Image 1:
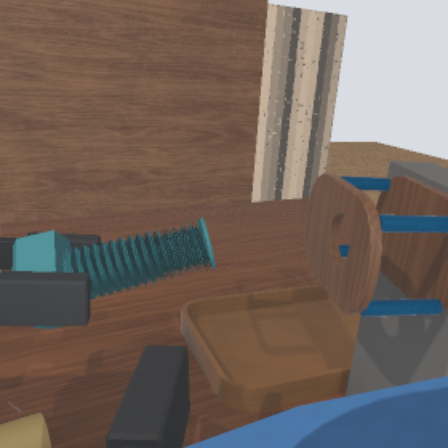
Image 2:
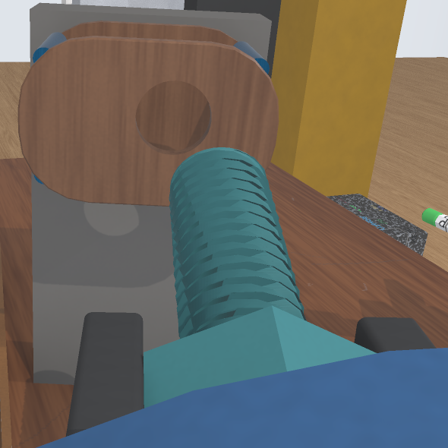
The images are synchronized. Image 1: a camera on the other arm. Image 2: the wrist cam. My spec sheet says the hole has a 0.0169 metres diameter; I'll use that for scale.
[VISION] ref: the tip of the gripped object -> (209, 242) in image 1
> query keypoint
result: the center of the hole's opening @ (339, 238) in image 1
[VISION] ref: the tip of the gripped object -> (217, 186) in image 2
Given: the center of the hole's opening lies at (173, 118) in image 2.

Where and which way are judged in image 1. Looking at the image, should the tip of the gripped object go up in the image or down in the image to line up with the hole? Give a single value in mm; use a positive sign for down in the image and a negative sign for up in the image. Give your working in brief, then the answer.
Tip at (209, 242), hole at (339, 238)
Gap along the axis ≈ 42.3 mm
Pushed straight in, it lands at (345, 243)
Its miss has a component of 5.1 px down in the image
Scale that way ≈ 3.16 px/mm
Offset = 5.1 / 3.16 = 1.6 mm
Final answer: -1.6
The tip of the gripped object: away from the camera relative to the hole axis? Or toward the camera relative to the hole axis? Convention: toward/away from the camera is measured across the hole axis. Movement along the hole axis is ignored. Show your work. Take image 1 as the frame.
Image 1: tip at (209, 242), hole at (339, 238)
Image 2: tip at (217, 186), hole at (173, 118)
Let g be the gap along the axis, d the offset away from image 1's camera, and s the offset downward in image 1
s ≈ 1.6 mm
In image 1 it looks 37.4 mm out along the axis: 0.93 g + 0.38 d = 37.4
In image 2 it looks 4.8 mm across the axis (right is positive): -1.0 d + 0.1 s = 4.8
Solving: g = 42.1 mm, d = -4.6 mm
Final answer: toward
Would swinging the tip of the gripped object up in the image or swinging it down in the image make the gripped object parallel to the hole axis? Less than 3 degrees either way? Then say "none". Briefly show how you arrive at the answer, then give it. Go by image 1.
Tip at (209, 242)
30 mm back along its center line: (107, 267)
If it were straight, that would be at (103, 242)
The difference has a component of 26.0 px down in the image
At about 3.51 px/mm, that's 26.0 / 3.51 = 7.4 mm
Its tail end leans asin(7.4 / 30) = 14° that way, so its tip points up in the image
Final answer: down
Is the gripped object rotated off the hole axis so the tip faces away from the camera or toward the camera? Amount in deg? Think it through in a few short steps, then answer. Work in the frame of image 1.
If it were straight, the gripped object would be seen about 83° from end-on
It's seen about 87° from end-on
Its tail end leans 87 - 83 = 4° away from the camera, so its tip points toward the camera
Final answer: 4 degrees toward
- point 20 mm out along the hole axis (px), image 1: (279, 238)
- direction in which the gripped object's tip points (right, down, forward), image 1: [0.96, -0.25, 0.11]
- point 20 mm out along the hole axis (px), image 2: (178, 144)
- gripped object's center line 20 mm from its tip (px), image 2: (232, 271)
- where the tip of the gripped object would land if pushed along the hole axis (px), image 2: (195, 119)
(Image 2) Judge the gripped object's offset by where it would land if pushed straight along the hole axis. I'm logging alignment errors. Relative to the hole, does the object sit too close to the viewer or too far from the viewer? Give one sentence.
It sits too far from the viewer.
